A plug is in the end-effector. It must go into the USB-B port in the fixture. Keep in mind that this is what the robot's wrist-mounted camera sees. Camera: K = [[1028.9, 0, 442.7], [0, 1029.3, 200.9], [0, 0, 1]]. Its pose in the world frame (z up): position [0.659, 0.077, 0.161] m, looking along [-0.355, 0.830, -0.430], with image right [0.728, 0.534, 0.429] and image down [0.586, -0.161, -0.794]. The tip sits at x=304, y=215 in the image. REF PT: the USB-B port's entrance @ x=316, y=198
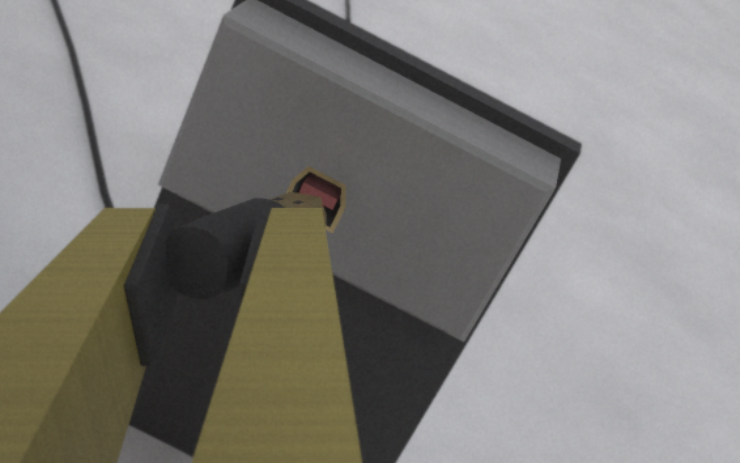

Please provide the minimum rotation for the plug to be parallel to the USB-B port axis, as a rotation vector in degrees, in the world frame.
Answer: [5, 2, 15]
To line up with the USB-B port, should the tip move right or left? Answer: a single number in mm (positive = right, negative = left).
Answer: -0.1
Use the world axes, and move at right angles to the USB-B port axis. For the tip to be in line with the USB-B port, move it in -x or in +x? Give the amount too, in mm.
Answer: -x, 0.1 mm
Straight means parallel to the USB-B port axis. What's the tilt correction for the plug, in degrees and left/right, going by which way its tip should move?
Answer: 11° left
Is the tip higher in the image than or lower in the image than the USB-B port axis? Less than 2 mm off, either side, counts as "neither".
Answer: neither
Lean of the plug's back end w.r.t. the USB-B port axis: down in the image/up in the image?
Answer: Up
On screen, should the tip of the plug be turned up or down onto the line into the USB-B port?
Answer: up
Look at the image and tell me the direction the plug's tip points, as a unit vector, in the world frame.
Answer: [-0.18, 0.98, -0.09]
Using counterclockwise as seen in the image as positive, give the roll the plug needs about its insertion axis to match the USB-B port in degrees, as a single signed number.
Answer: -25
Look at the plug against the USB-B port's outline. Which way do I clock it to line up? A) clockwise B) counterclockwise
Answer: A
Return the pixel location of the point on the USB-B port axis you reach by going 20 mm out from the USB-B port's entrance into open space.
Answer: x=279, y=250
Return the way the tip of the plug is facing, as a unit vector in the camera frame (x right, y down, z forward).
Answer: [0.36, -0.19, 0.91]
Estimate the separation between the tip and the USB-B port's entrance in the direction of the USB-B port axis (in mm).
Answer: 7.2 mm
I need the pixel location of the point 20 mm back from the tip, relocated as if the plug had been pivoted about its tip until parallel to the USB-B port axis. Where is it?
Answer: x=264, y=272
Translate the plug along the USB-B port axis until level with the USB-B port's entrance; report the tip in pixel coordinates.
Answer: x=317, y=198
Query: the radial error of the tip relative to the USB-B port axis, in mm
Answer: 0.1 mm
